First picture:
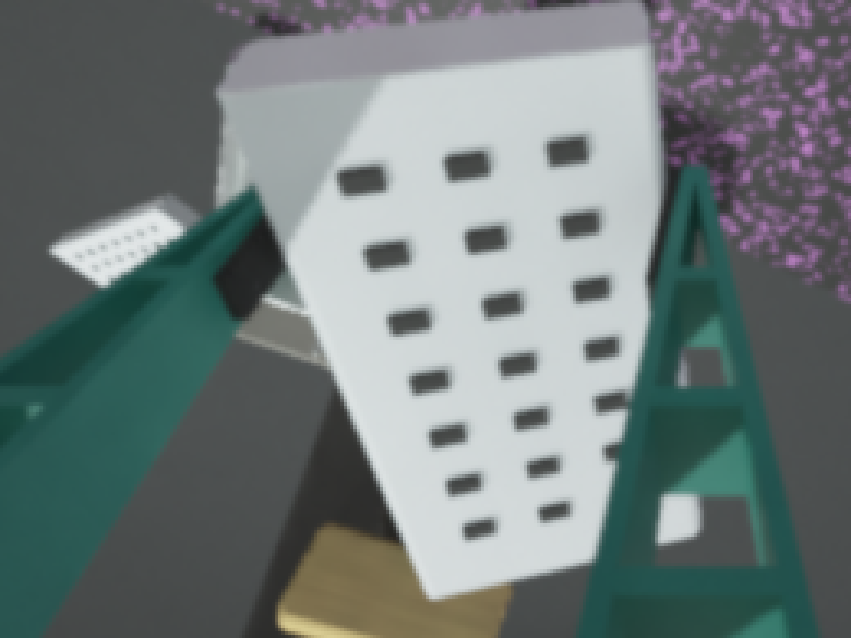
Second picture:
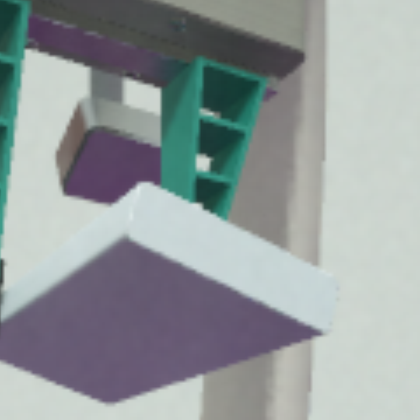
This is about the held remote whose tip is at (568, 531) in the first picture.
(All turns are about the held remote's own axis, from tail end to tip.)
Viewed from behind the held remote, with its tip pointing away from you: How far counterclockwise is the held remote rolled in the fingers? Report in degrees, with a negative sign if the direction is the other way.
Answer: 14
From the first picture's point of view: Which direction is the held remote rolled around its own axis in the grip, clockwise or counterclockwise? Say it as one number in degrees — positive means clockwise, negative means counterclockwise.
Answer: -14
